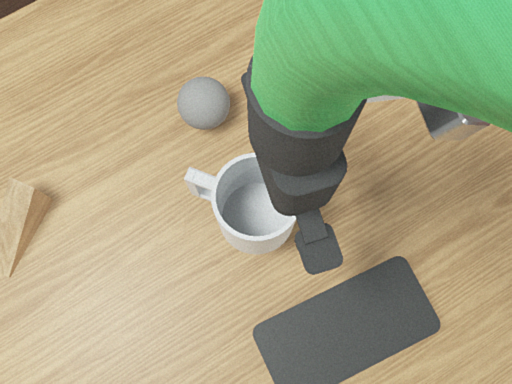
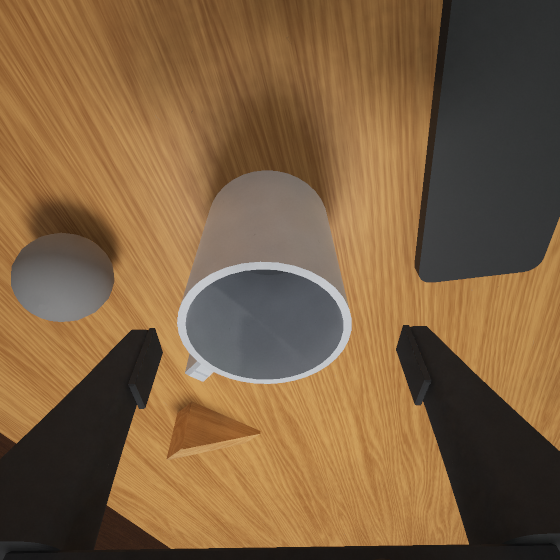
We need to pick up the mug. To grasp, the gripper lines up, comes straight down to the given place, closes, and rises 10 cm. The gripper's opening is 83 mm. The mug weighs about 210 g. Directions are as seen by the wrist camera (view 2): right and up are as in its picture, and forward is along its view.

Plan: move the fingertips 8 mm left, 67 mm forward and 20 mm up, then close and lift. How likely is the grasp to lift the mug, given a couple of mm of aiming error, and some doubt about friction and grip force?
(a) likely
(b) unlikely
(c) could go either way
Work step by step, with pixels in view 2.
Open fingertips: [187, 281] and [342, 279]
Their height above the table: 46 mm
Way in: clear.
The fingers overlap it by 42 mm from their tips.
Width at the pads: 73 mm
Once gripped, the pads press on it head-on.
Weight: about 210 g
Center of mass: [260, 271], 4 mm horizontally from the middle of where it's gripped
The pads can hold that.
Answer: a

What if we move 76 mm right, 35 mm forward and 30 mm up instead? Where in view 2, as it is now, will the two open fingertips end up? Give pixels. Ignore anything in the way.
[356, 259] and [542, 257]

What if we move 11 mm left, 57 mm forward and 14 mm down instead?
[176, 348] and [340, 346]

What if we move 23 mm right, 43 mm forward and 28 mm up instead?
[240, 264] and [417, 262]

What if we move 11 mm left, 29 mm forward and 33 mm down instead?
[156, 406] and [351, 403]
